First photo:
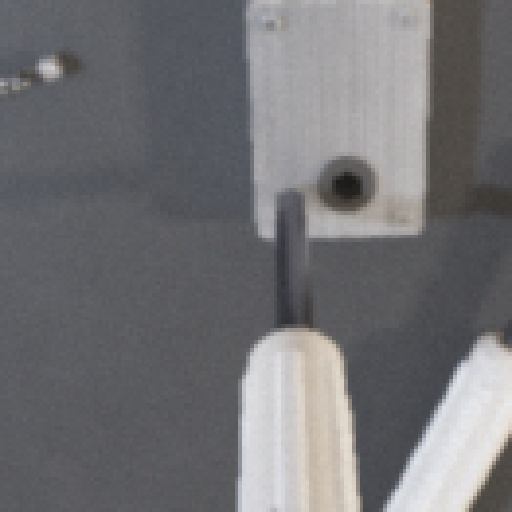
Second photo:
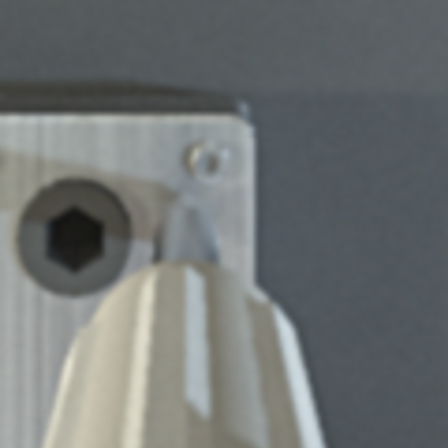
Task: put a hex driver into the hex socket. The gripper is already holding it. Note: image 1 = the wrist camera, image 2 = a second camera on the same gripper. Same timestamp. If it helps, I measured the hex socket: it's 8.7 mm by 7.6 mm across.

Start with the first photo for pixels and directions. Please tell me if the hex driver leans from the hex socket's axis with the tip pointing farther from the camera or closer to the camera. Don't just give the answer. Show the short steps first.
Tip at (290, 199)
50 mm back along its center line: (294, 325)
If it were straight, that would be at (293, 305)
The difference has a component of 20.4 px farther from the camera
At about 4.21 px/mm, that's 20.4 / 4.21 = 4.8 mm
Its back end leans asin(4.8 / 50) = 6° that way, so its tip points closer to the camera
=> Closer
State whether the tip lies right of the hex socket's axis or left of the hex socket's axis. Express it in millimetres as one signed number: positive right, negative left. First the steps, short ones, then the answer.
Tip at (290, 199), hex socket at (347, 186)
Gap along the axis ≈ 1.3 mm
Pushed straight in, it lands at (289, 197)
Its miss has a component of 58.2 px left
Scale that way ≈ 4.07 px/mm
Offset = 58.2 / 4.07 = 14.3 mm
=> -14.3
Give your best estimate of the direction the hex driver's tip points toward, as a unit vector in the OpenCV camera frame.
[-0.01, -0.50, 0.87]
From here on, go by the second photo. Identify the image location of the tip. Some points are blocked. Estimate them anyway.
(186, 223)
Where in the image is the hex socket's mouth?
(73, 239)
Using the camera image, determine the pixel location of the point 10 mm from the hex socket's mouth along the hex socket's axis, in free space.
(68, 265)
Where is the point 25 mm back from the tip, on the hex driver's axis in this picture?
(186, 268)
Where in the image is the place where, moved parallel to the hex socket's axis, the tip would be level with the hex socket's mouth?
(186, 220)
